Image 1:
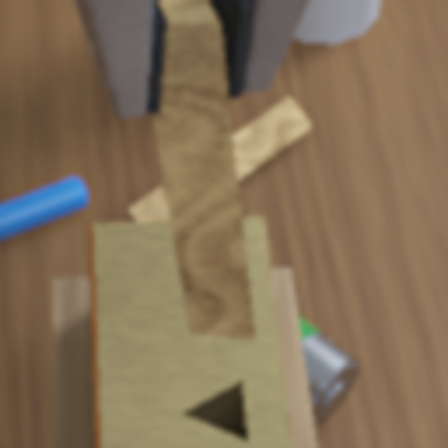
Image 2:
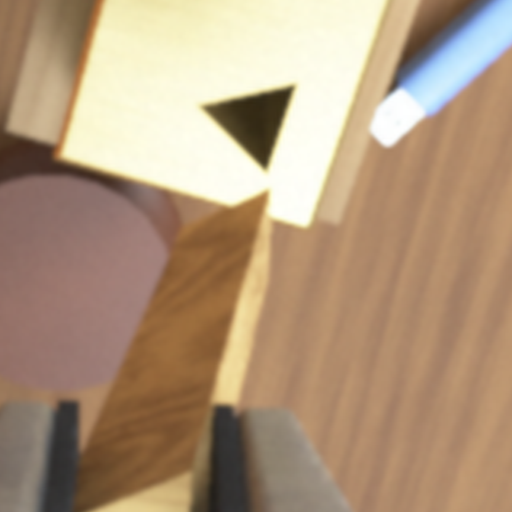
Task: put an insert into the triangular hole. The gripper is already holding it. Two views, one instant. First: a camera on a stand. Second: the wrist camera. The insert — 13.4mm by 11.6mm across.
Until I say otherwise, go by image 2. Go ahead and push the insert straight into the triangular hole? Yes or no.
No. Tilt the insert's rear end 6° right and 4° away from the camera, pivoting on its leading end. Roll it 14° clockwise, as seen from its rear end. Move the insert 2.2 mm right and 2.7 mm towards the camera. Then slide it straight in.
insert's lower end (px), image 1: [226, 321]
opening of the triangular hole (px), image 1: [224, 411]
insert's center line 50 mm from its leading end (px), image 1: [201, 138]
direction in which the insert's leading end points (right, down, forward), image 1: [0.16, 0.65, 0.75]
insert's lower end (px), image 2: [240, 231]
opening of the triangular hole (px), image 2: [253, 121]
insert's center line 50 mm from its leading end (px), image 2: [188, 391]
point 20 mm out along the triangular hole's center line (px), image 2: [255, 167]
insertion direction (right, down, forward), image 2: [0.04, -0.37, 0.93]
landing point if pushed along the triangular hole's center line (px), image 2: [239, 138]
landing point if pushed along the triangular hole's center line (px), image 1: [219, 424]
